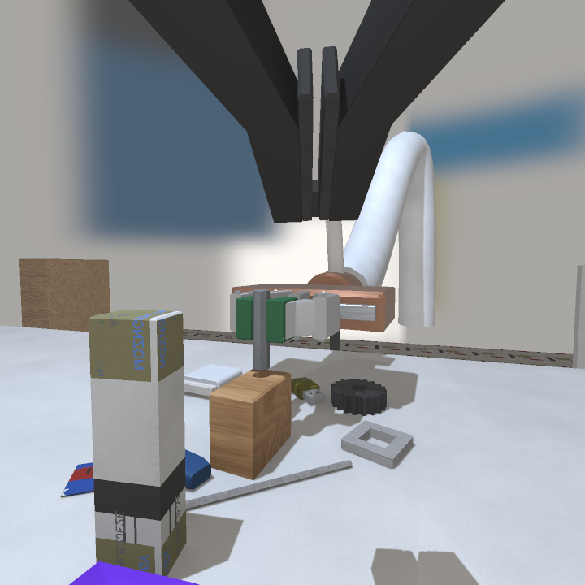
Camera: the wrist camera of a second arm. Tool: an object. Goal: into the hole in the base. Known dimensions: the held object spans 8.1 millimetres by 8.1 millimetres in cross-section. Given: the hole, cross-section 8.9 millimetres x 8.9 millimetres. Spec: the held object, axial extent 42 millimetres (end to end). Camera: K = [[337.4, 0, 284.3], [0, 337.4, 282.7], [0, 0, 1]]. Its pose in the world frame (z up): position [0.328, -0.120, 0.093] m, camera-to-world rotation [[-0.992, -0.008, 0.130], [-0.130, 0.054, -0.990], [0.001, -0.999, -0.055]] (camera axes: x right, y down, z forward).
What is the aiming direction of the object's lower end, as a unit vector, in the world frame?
[0.00, 0.01, -1.00]
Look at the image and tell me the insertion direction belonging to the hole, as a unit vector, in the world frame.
[0.00, 0.00, -1.00]
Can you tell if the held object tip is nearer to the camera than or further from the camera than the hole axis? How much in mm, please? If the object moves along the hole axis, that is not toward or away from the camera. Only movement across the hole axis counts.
0.0 mm
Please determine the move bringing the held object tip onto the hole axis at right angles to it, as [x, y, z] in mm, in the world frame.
[0.1, 0.0, 0.0]
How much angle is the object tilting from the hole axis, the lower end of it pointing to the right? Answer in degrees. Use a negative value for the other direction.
-0.1
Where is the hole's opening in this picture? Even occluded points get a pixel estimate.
(261, 374)
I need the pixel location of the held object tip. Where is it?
(261, 368)
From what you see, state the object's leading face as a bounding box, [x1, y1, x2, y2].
[254, 366, 268, 370]
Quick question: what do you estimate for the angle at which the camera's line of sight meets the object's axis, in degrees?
73.0
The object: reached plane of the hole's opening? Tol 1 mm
No
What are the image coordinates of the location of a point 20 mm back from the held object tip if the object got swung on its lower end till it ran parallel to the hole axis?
(261, 330)
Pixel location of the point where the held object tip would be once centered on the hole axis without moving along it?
(261, 368)
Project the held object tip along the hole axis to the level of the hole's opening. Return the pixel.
(261, 374)
